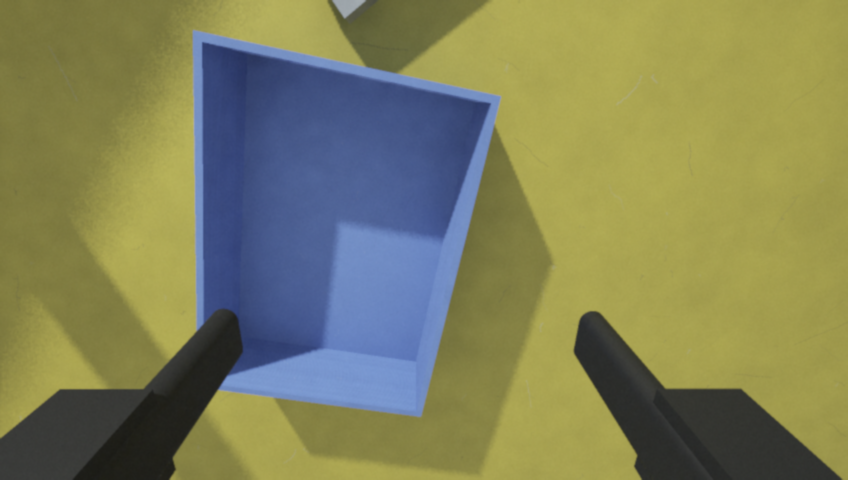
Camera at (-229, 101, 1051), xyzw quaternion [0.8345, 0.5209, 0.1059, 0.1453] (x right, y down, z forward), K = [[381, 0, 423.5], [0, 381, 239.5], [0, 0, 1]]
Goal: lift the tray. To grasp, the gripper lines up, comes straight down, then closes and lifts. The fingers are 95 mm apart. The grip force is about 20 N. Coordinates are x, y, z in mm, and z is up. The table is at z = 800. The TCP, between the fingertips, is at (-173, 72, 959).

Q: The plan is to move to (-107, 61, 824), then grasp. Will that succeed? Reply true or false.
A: true
